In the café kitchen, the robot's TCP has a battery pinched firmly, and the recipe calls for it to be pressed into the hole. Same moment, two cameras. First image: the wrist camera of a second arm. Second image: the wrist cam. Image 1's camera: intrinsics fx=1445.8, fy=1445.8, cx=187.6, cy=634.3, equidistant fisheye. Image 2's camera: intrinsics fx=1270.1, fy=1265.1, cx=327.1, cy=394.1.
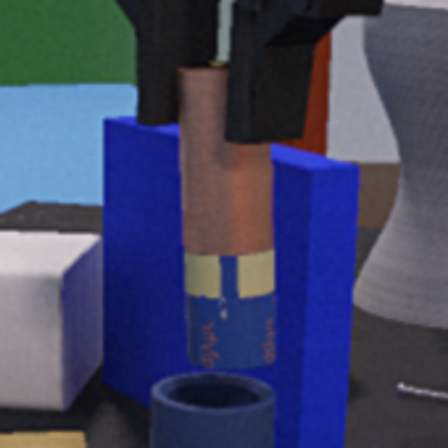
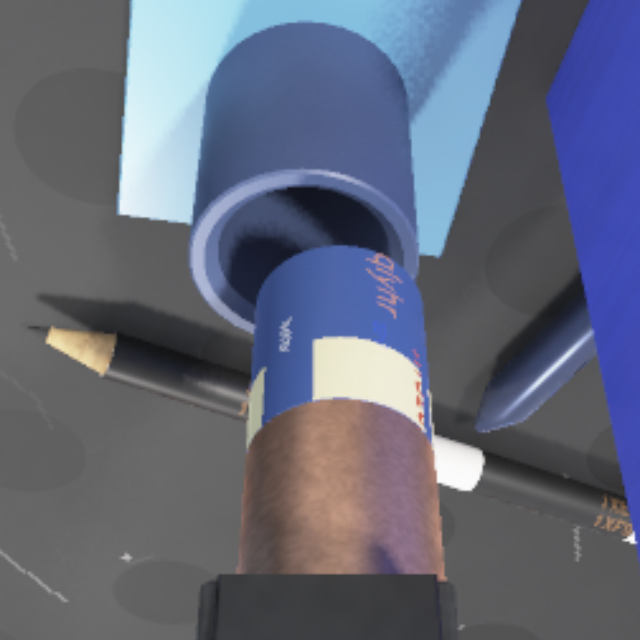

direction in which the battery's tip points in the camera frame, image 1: [0.03, 0.91, 0.42]
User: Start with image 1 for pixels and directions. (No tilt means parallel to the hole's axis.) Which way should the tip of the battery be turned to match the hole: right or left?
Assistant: Left
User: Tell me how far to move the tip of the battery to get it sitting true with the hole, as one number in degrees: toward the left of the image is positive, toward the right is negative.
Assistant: 3°
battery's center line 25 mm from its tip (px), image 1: (229, 257)
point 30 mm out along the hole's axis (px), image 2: (300, 439)
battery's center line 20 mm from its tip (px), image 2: (340, 421)
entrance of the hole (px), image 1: (213, 390)
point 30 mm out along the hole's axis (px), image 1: (216, 269)
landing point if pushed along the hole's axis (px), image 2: (338, 272)
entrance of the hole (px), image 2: (303, 263)
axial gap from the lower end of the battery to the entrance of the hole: 7.2 mm
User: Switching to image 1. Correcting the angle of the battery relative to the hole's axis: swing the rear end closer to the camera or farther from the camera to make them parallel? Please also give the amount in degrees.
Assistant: 3° closer
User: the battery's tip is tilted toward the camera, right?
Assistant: yes
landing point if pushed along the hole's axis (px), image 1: (230, 388)
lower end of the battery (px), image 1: (231, 359)
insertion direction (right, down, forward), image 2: [0.00, -0.73, 0.68]
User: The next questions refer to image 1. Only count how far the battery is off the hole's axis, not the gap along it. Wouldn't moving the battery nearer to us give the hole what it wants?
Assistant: Yes
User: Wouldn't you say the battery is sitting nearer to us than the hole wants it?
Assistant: No
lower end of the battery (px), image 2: (339, 310)
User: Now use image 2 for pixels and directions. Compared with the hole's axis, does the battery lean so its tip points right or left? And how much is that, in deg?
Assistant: 0°
